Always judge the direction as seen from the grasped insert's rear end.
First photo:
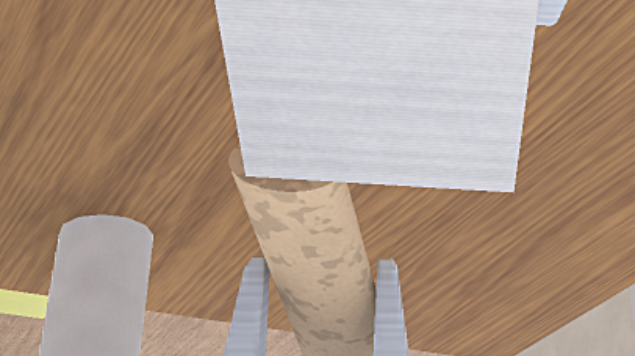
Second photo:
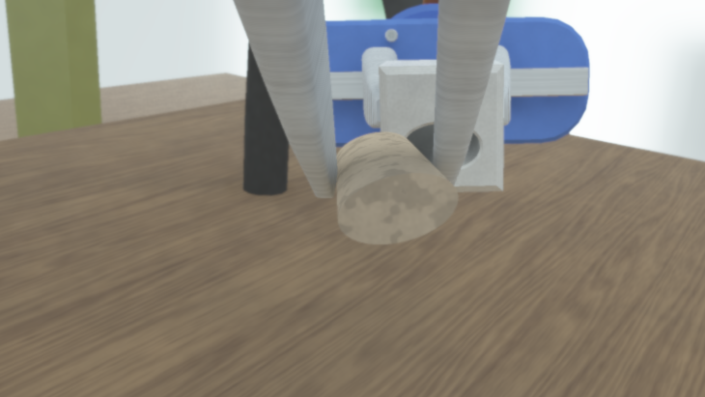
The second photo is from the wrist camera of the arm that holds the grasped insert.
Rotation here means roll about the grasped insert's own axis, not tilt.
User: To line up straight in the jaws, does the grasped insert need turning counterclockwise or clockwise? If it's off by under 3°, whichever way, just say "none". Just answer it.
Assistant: clockwise
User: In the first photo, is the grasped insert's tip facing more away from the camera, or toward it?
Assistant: toward
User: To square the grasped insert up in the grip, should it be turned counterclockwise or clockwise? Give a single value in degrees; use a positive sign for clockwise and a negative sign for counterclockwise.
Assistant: 15
